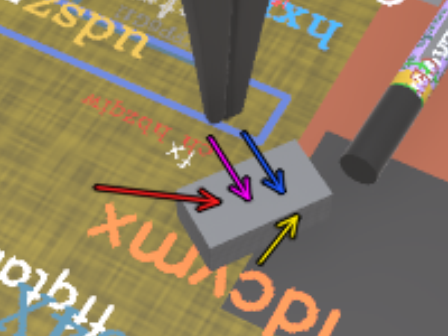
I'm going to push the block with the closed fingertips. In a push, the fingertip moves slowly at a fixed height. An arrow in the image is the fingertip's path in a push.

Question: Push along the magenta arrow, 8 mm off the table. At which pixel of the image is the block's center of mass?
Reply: (253, 204)

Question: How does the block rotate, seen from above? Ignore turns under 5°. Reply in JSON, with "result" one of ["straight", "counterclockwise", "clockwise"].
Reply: {"result": "straight"}
